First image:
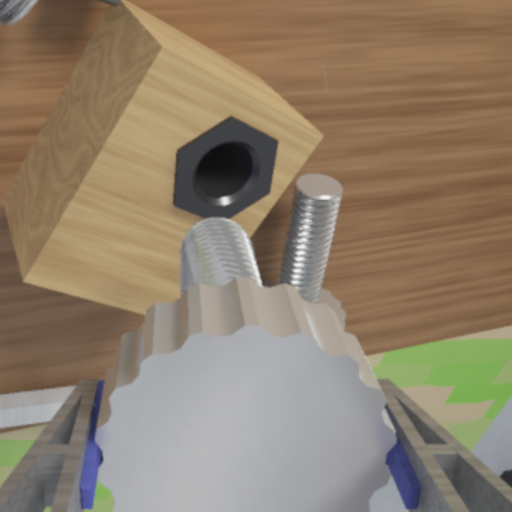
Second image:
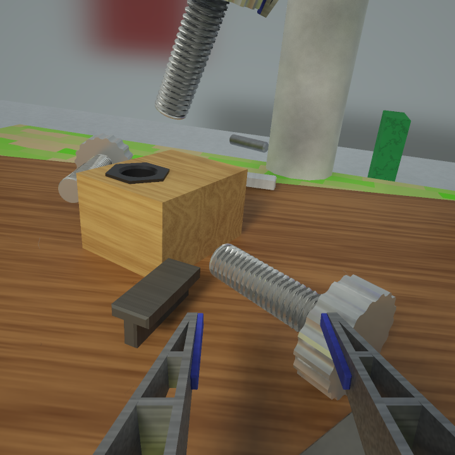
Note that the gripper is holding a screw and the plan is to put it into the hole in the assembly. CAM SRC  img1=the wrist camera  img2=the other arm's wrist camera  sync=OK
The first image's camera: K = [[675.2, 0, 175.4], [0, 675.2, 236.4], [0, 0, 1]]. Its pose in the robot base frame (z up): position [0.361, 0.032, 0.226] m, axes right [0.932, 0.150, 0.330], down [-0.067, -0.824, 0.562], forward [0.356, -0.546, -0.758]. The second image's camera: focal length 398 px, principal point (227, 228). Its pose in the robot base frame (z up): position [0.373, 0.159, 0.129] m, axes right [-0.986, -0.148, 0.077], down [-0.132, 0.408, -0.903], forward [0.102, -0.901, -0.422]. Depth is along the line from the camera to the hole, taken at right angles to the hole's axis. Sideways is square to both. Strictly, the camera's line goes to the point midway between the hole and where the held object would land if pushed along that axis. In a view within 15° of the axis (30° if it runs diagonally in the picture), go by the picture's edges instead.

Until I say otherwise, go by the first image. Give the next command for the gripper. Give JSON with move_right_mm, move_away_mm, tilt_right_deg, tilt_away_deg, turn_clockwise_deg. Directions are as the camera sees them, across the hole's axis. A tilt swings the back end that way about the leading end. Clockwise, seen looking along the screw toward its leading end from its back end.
{"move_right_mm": 15.7, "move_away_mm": 11.1, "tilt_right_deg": 8, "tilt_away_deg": 23, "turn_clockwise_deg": 0}
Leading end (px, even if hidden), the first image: (215, 249)
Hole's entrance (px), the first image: (226, 174)
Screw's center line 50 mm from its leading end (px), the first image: (228, 344)
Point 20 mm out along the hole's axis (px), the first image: (252, 206)
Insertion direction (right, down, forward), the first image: [-0.33, -0.56, 0.76]
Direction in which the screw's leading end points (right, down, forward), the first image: [0.00, -0.38, 0.93]
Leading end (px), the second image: (170, 110)
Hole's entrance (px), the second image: (138, 171)
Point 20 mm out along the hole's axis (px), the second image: (137, 138)
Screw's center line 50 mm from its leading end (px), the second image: (201, 23)
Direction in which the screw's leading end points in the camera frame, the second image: [-0.39, 0.70, 0.60]
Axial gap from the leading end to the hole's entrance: 38 mm
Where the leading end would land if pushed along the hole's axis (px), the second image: (169, 173)
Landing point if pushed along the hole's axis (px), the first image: (171, 180)
